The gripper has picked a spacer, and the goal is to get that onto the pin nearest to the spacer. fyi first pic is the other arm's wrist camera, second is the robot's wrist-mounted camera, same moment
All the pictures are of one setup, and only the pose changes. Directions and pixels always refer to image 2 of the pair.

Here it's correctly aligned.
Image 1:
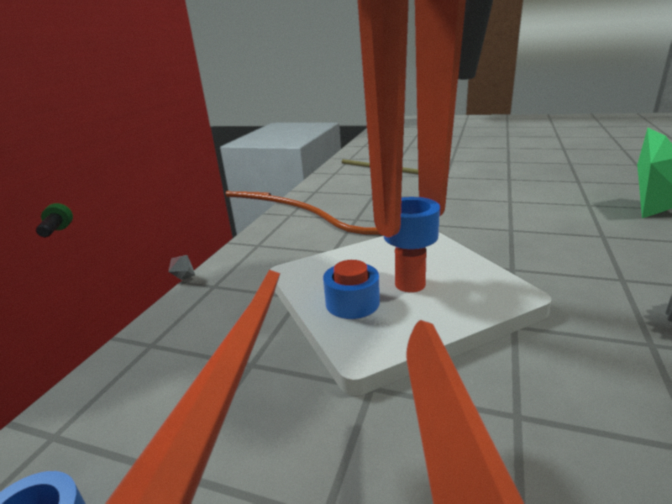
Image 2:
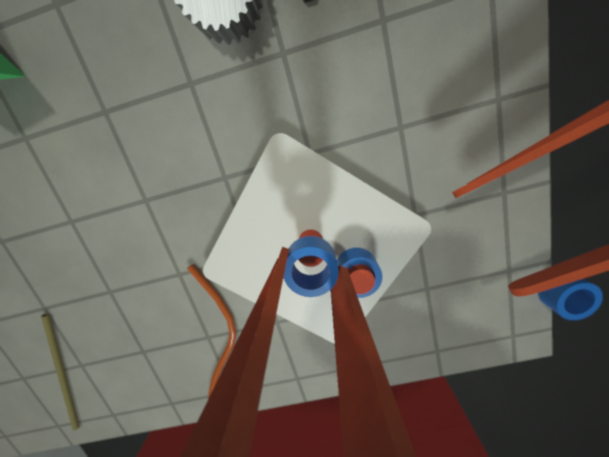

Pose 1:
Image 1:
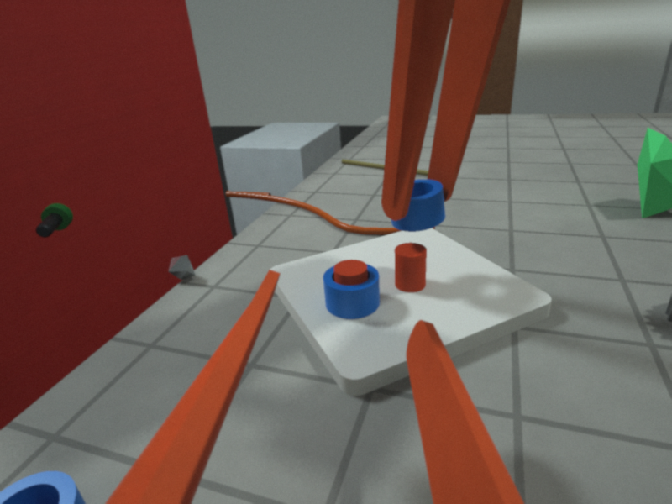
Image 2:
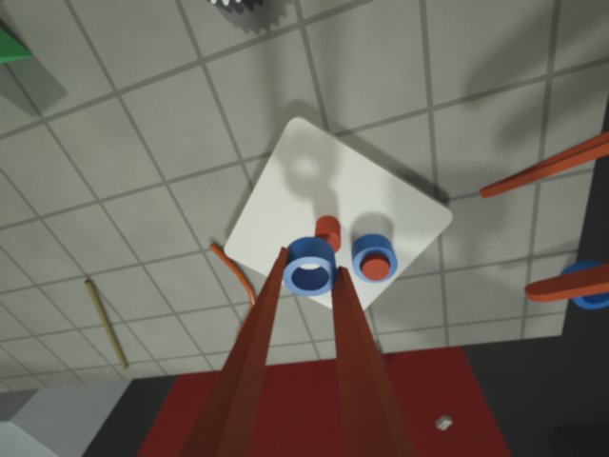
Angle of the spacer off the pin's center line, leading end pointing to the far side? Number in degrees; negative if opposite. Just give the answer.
-5.5
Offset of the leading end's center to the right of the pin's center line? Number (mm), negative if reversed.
-9.8
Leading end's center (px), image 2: [309, 256]
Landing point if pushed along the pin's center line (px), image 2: [311, 243]
